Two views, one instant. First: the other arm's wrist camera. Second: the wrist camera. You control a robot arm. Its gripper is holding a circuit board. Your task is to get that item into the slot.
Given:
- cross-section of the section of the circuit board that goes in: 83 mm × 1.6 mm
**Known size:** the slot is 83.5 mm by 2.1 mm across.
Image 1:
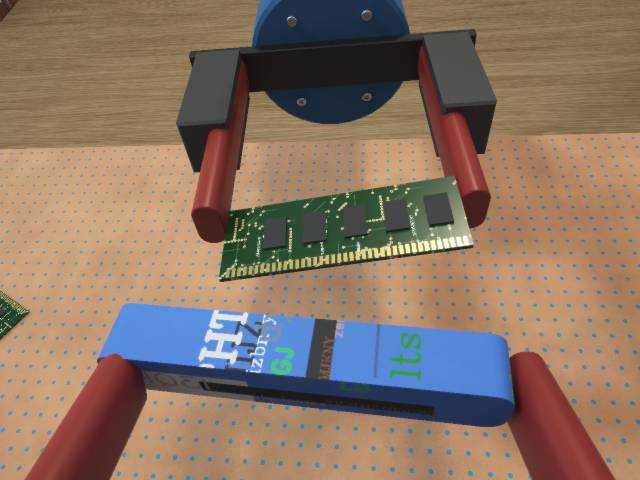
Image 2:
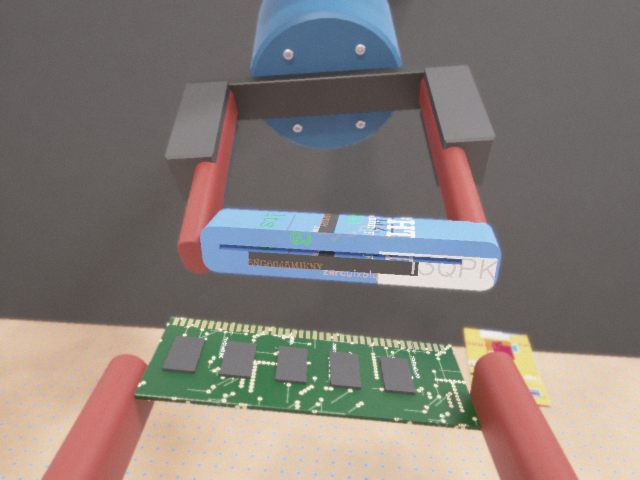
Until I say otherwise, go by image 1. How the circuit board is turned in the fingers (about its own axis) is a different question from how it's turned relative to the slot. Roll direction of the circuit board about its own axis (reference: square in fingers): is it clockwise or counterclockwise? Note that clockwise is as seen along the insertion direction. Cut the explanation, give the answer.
clockwise
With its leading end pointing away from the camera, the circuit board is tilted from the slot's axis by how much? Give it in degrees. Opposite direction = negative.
-1
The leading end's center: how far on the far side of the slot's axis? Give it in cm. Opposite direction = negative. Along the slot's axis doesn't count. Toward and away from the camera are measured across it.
0.99
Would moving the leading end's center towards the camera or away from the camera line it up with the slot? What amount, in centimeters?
towards, 0.99 cm
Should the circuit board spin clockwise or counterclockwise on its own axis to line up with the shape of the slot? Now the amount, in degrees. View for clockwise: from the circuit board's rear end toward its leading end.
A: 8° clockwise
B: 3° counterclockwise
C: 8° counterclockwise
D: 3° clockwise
C
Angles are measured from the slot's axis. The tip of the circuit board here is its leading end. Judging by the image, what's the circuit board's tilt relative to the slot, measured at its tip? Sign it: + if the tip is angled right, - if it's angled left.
9°
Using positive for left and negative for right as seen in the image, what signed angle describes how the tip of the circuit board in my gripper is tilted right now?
-9°
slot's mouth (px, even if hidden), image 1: (314, 333)
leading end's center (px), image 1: (341, 264)
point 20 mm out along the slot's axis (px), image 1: (324, 273)
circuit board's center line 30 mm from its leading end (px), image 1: (338, 198)
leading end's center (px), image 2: (312, 333)
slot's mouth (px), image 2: (336, 254)
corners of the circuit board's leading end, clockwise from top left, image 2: (177, 317), (444, 344), (443, 348), (177, 321)
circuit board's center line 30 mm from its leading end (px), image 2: (311, 407)
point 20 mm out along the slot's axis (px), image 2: (328, 283)
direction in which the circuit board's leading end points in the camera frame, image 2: [0.00, -0.43, 0.90]
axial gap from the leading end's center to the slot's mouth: 3.15 cm
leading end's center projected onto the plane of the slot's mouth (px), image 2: (327, 280)
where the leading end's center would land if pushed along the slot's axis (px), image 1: (328, 353)
